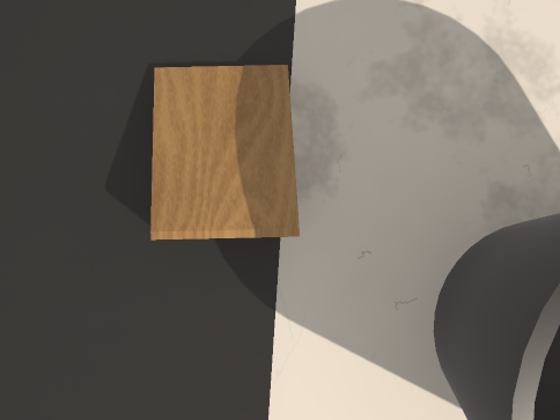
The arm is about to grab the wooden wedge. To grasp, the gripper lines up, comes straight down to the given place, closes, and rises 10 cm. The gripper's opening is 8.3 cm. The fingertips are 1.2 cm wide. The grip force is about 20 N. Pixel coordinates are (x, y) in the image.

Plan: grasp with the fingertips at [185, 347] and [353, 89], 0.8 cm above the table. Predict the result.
It slips out as the fingers close.
